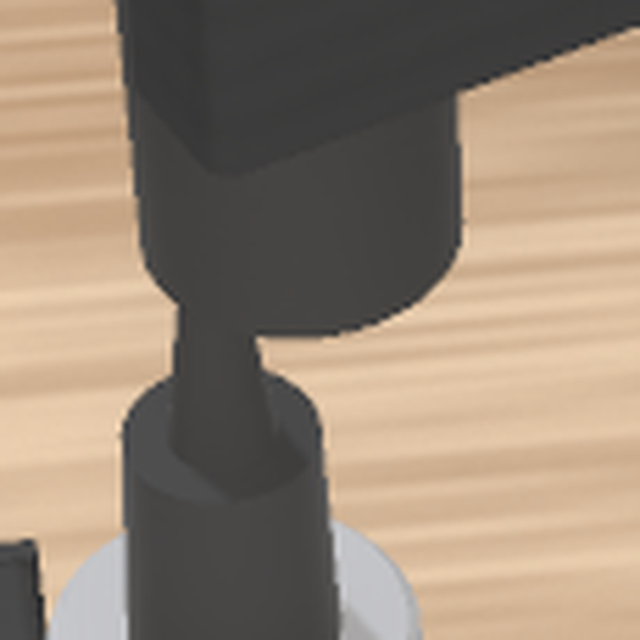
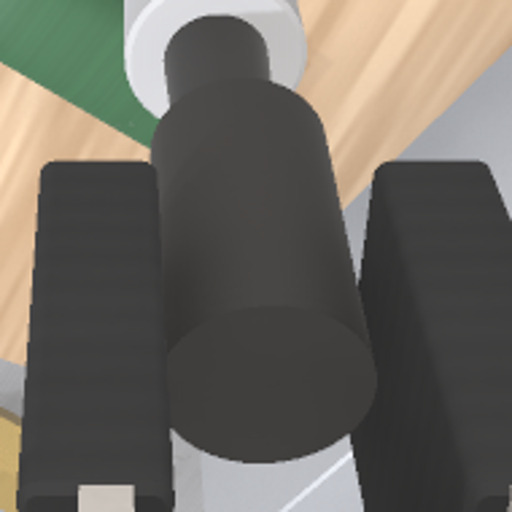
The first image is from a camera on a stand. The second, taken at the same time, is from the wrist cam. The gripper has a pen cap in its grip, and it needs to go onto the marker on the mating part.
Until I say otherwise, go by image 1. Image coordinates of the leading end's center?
(301, 235)
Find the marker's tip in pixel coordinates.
(212, 296)
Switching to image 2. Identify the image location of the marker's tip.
(230, 183)
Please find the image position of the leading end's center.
(238, 150)
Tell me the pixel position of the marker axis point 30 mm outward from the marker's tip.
(260, 429)
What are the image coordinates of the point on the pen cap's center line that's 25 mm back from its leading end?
(262, 352)
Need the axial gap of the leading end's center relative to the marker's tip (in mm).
1.8 mm
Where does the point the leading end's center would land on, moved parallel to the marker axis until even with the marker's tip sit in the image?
(236, 139)
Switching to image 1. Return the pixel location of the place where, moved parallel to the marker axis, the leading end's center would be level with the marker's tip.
(303, 264)
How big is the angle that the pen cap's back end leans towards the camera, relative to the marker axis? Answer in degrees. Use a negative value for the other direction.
+0.1
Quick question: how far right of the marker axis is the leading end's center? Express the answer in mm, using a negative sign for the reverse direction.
+4.3
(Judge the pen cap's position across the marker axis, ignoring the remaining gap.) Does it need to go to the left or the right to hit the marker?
left
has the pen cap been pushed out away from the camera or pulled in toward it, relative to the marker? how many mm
pushed out away from the camera, 1.9 mm
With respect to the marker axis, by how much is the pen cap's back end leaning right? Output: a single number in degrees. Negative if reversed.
-0.9
